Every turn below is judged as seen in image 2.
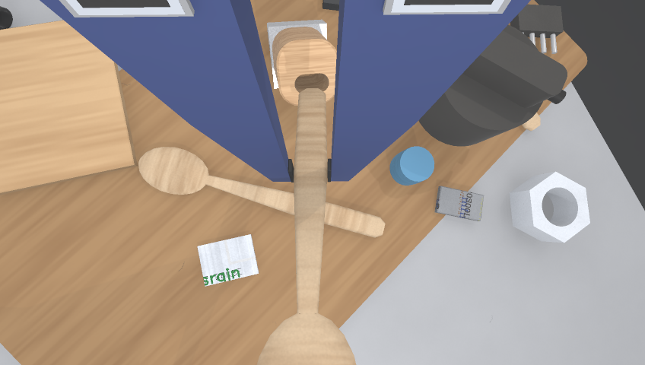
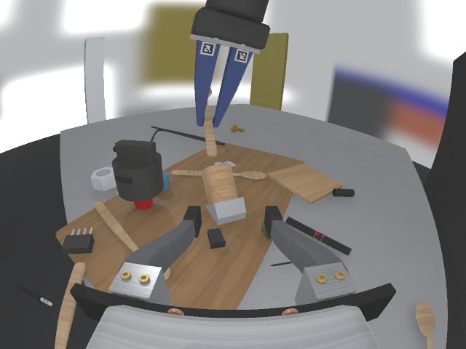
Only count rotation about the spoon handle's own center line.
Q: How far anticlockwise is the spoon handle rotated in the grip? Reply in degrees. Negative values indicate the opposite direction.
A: 0
